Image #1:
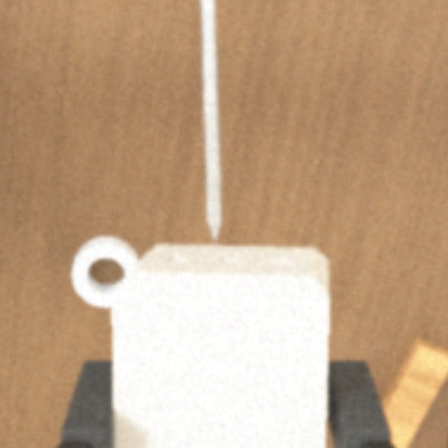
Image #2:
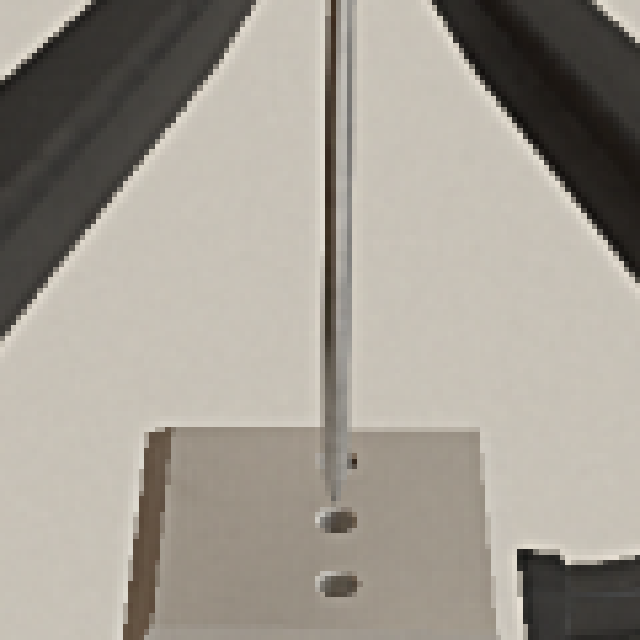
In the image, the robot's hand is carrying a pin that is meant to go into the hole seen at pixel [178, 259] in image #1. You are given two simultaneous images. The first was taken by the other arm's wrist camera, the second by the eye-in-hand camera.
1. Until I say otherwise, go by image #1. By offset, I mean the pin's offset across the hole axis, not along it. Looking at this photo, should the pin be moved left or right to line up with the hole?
It should be moved left.
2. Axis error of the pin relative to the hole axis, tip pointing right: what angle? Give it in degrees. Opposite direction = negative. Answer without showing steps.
2
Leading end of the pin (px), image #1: (215, 240)
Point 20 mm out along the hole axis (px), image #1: (178, 109)
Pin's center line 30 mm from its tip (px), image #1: (208, 10)
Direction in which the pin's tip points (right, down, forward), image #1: [0.03, 0.98, 0.21]
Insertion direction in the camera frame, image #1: [-0.01, 0.98, 0.22]
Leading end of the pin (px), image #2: (334, 504)
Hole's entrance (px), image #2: (336, 583)
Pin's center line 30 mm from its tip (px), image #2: (339, 115)
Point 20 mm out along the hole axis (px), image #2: (340, 320)
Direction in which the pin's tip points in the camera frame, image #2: [0.00, 0.94, 0.33]
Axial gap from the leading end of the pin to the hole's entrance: 2.7 mm
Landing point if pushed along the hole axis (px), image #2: (334, 538)
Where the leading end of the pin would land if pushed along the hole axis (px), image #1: (215, 260)
